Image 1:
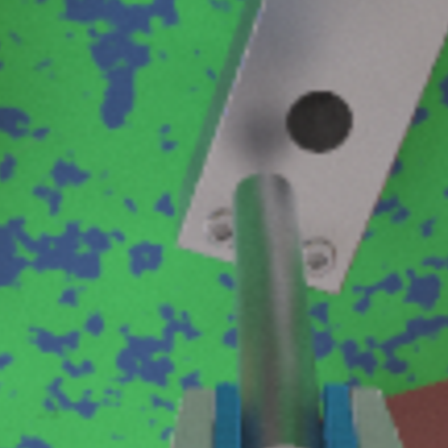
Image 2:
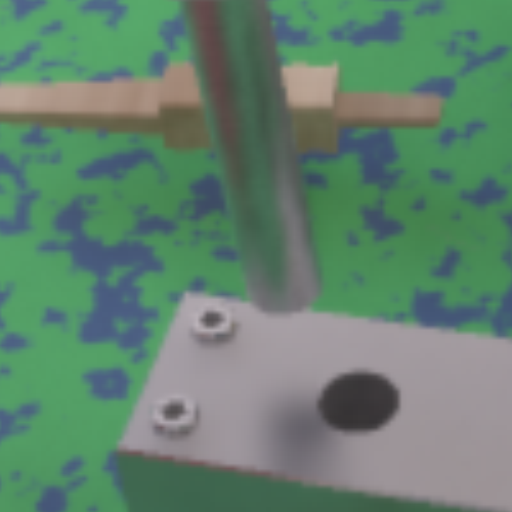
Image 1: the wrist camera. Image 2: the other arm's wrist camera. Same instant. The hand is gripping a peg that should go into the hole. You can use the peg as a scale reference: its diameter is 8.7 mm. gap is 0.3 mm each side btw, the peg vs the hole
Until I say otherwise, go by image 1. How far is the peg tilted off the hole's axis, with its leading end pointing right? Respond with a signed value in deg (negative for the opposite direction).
0
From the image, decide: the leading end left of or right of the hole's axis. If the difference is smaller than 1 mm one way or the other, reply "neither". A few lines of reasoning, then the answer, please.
Leading end at [264, 201], hole at [319, 122]
Gap along the axis ≈ 11.4 mm
Pushed straight in, it lands at [262, 168]
Its miss has a component of 62.3 px left
Scale that way ≈ 7.13 px/mm
Offset = 62.3 / 7.13 = 8.7 mm
=> Left
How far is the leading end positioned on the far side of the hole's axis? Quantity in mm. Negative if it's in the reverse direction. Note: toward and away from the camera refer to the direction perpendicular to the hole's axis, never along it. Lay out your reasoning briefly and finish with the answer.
Image 1: leading end at [264, 201], hole at [319, 122]
Image 2: leading end at [285, 286], hole at [359, 401]
Let g be the gap along the axis, d the offset away from image 1's camera, and s the offset to the right in image 1
s ≈ -8.7 mm
In image 1 it looks 9.1 mm out along the axis: 0.36 g + 0.93 d + 0.06 s = 9.1
In image 2 it looks 13.5 mm out along the axis: 0.67 g - 0.09 d - 0.74 s = 13.5
Solving: g = 11.3 mm, d = 6.0 mm
=> 6.0
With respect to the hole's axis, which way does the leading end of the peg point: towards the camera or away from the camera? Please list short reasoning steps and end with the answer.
If it were straight, the peg would be seen about 24° from end-on
It's seen about 28° from end-on
Its back end leans 28 - 24 = 4° away from the camera, so its leading end points towards the camera
=> Towards
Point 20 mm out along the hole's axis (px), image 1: [329, 178]
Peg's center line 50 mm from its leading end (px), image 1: [280, 426]
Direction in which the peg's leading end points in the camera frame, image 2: [0.12, 0.68, 0.72]
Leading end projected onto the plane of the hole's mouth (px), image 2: [294, 356]
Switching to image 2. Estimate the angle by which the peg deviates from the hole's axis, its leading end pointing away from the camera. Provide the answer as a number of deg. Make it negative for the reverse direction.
0
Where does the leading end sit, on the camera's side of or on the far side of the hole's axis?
Far side
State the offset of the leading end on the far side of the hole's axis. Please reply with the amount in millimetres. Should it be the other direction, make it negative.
8.1
